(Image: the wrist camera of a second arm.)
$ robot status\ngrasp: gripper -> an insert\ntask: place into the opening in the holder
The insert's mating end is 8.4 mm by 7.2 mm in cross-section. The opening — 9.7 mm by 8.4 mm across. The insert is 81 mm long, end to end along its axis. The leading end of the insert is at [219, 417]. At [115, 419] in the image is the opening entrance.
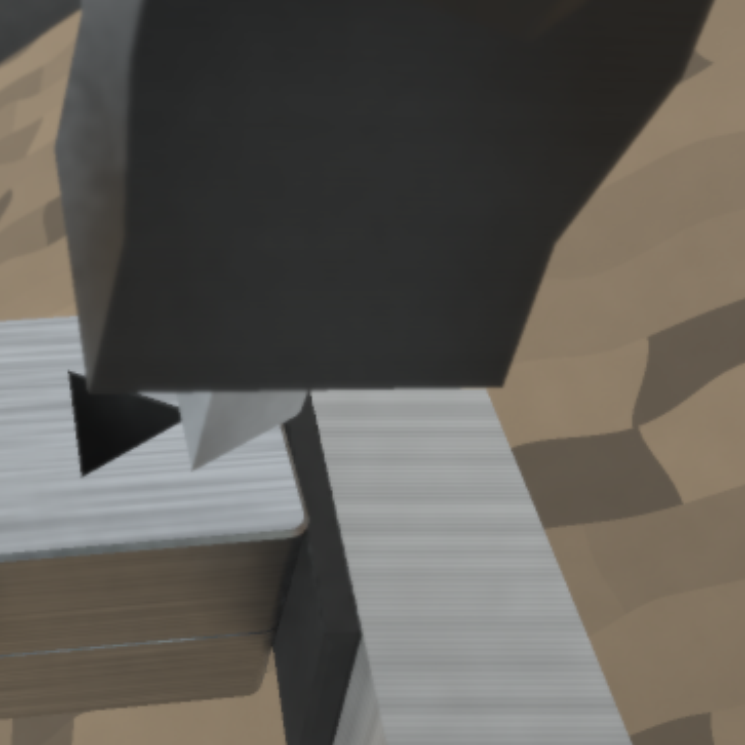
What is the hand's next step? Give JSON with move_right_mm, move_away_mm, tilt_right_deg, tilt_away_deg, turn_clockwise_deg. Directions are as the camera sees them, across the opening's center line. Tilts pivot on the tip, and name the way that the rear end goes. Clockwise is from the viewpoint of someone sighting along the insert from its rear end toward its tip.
{"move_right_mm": -6.7, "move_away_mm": 8.6, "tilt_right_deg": -5, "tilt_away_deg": -1, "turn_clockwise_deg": 0}
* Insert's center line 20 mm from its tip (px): [304, 109]
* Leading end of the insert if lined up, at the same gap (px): [119, 308]
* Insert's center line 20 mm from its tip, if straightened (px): [266, 108]
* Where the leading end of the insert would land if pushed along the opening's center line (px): [203, 523]
